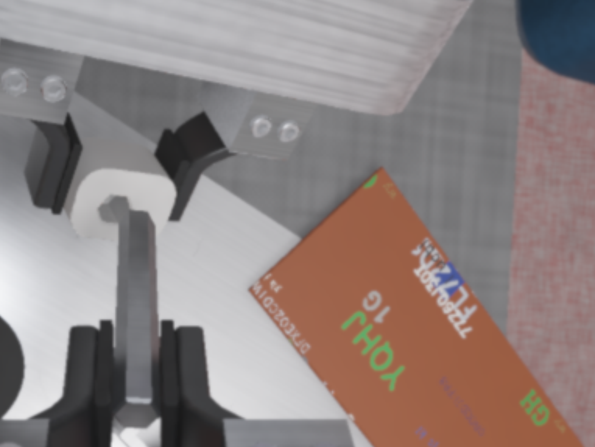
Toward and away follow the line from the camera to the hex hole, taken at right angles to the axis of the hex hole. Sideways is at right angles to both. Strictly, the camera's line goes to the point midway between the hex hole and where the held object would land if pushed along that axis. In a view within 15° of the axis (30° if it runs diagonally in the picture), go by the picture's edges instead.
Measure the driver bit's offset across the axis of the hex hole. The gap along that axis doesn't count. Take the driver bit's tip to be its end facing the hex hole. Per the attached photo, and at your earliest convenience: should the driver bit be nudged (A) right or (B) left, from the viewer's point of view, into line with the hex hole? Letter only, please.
B
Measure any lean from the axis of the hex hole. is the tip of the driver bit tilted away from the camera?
yes
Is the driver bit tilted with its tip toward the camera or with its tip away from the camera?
It's tilted 10° with its tip away from the camera.
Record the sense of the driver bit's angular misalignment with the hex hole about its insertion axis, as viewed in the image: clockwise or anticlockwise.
anticlockwise
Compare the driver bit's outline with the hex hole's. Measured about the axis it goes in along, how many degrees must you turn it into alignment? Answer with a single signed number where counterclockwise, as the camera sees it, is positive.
-12 degrees
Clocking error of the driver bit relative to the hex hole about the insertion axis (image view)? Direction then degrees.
CCW 12 deg
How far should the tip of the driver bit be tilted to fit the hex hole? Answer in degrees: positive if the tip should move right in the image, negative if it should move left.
-15°
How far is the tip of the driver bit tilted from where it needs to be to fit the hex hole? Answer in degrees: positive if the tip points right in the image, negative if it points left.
+15°
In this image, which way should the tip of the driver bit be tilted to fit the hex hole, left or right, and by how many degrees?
Left, 15 degrees
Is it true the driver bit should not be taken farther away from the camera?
No
